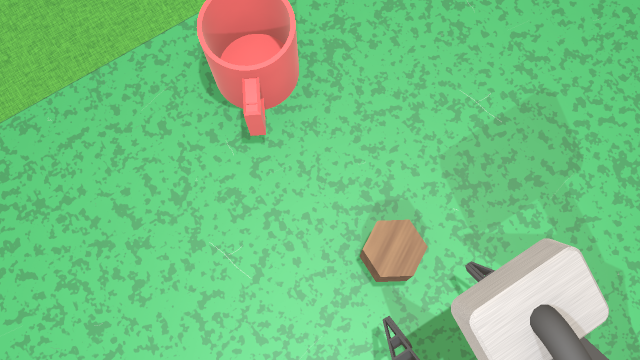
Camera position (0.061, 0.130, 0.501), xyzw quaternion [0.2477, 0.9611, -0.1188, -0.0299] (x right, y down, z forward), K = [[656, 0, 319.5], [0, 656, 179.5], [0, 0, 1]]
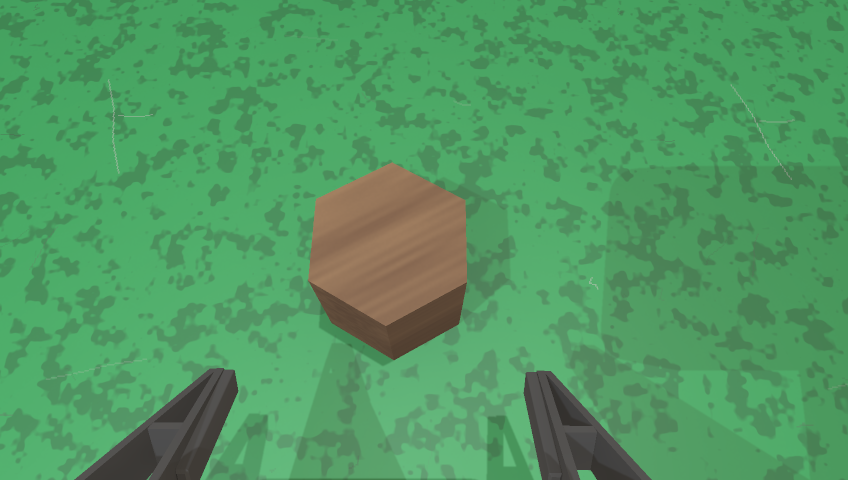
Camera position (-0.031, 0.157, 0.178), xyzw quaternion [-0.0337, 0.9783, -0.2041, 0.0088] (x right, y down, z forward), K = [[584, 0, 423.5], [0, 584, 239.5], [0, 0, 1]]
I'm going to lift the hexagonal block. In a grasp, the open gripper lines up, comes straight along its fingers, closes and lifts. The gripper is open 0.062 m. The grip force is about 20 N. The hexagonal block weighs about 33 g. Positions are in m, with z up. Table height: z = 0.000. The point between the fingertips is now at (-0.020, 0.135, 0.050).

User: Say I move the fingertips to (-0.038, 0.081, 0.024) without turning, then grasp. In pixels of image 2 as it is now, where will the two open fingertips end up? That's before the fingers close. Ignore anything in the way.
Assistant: (363, 214) and (574, 215)

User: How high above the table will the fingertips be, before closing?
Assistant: 0.024 m

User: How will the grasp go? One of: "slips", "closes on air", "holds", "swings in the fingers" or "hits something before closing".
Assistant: hits something before closing
